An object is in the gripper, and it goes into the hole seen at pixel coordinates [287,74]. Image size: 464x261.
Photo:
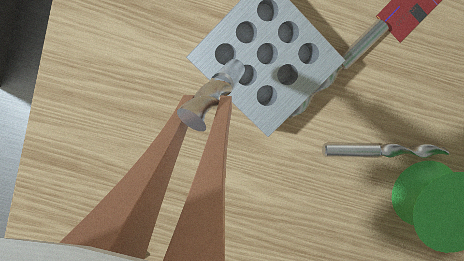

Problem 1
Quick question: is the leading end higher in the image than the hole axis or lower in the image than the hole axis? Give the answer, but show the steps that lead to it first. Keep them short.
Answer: Leading end at (235, 68), hole at (287, 74)
Gap along the axis ≈ 45.1 mm
Pushed straight in, it lands at (230, 66)
Its miss has a component of 8.6 px toward the top of the picture
Scale that way ≈ 1.45 px/mm
Offset = 8.6 / 1.45 = 5.9 mm
So: Higher

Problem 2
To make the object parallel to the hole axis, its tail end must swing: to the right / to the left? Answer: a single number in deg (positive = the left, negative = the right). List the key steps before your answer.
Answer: Leading end at (235, 68)
50 mm back along its center line: (219, 86)
If it were straight, that would be at (242, 73)
The difference has a component of 22.4 px to the left
At about 2.18 px/mm, that's 22.4 / 2.18 = 10.3 mm
Its tail end leans asin(10.3 / 50) = 12° that way, so its leading end points to the right
So: -12

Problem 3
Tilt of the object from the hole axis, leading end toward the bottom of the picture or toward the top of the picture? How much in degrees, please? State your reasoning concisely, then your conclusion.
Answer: Leading end at (235, 68)
50 mm back along its center line: (219, 86)
If it were straight, that would be at (242, 73)
The difference has a component of 13.9 px toward the bottom of the picture
At about 2.2 px/mm, that's 13.9 / 2.2 = 6.3 mm
Its tail end leans asin(6.3 / 50) = 7° that way, so its leading end points toward the top of the picture
So: Up, 7°

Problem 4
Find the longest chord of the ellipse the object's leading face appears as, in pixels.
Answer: 16 px

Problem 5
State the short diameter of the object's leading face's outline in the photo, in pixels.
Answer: 16 px

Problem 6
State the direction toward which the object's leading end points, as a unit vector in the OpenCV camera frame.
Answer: [0.15, -0.31, 0.94]
